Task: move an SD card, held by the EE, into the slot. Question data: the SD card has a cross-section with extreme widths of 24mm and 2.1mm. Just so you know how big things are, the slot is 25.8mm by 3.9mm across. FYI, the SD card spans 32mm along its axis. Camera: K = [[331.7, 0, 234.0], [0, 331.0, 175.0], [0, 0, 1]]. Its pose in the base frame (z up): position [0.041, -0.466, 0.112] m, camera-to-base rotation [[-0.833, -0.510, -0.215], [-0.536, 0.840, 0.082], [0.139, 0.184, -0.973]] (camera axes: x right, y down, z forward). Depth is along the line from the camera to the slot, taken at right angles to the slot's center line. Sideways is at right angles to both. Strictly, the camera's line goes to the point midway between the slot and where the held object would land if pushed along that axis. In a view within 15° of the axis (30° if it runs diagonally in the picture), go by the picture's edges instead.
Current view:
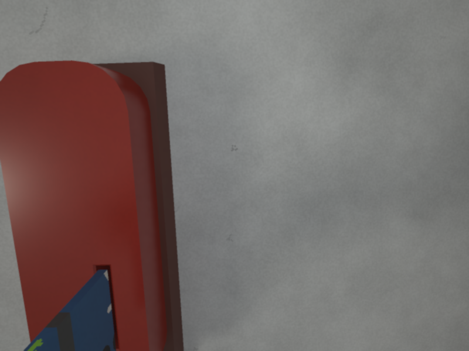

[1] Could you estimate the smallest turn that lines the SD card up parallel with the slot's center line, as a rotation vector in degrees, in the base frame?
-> [0, 0, 0]
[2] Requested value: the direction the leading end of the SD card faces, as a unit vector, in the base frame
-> [-0.14, -0.09, -0.99]
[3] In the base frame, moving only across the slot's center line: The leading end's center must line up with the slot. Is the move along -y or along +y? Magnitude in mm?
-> +y, 7.5 mm
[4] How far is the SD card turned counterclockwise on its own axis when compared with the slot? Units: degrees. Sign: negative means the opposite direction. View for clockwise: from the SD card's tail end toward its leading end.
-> 0
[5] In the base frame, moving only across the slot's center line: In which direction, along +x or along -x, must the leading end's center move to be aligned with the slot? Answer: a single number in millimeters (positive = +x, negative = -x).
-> 1.3
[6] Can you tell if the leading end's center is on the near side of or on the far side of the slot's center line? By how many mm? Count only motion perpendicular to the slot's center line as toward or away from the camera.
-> near side, 7.6 mm
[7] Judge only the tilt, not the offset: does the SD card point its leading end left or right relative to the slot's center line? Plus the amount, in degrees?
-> 0 degrees
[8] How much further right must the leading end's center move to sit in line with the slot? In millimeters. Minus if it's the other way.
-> -1.2
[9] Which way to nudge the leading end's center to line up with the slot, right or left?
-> left
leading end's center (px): (108, 315)
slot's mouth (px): (106, 309)
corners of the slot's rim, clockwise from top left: (94, 266), (109, 266), (118, 350), (104, 350)
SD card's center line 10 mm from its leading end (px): (89, 343)
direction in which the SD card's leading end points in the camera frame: [0.03, -0.19, 0.98]
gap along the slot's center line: 11.0 mm
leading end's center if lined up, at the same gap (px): (88, 335)
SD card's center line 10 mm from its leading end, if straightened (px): (89, 343)
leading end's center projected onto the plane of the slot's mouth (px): (124, 291)
